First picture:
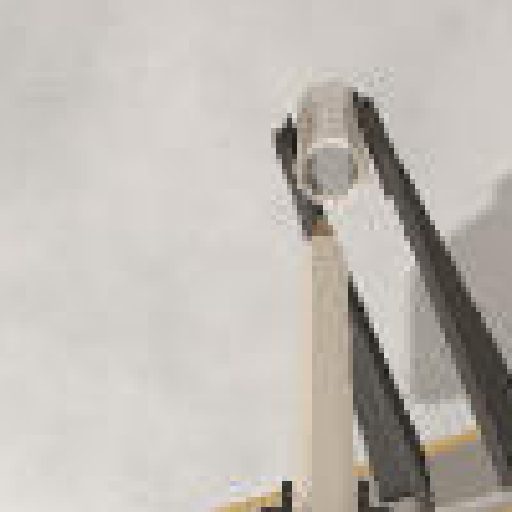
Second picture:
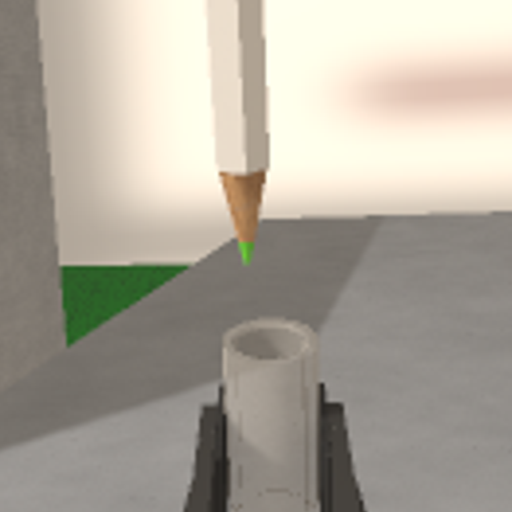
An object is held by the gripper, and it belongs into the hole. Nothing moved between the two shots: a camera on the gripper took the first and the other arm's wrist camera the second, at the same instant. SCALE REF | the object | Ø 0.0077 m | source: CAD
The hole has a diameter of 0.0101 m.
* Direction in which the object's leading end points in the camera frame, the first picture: [0.00, -0.47, 0.88]
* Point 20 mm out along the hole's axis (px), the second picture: [266, 209]
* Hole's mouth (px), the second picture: [270, 340]
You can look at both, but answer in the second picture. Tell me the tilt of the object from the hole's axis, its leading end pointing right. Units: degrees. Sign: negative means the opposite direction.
1
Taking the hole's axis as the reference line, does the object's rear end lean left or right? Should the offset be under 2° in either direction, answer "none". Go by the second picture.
none
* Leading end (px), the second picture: [247, 263]
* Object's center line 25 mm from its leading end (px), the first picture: [324, 284]
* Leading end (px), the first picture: [323, 217]
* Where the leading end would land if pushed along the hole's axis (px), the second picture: [250, 349]
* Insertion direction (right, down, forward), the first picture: [0.00, -0.44, 0.90]
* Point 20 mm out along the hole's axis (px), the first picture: [332, 214]
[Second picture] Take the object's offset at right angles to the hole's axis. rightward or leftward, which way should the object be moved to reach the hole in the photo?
rightward
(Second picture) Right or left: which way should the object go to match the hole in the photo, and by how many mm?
Right, 2.8 mm
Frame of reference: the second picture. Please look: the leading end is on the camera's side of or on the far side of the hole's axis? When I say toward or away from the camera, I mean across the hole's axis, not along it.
Camera's side
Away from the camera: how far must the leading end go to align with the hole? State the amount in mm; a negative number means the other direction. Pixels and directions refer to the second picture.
2.7
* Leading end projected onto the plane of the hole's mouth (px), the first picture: [323, 190]
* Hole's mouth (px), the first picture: [331, 172]
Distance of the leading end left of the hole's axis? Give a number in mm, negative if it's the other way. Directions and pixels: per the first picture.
1.7
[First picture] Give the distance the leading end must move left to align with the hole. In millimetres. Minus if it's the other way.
-1.7
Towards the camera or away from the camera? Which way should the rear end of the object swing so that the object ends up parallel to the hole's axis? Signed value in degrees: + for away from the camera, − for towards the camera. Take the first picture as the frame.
-2
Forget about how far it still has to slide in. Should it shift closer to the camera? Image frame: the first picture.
Yes
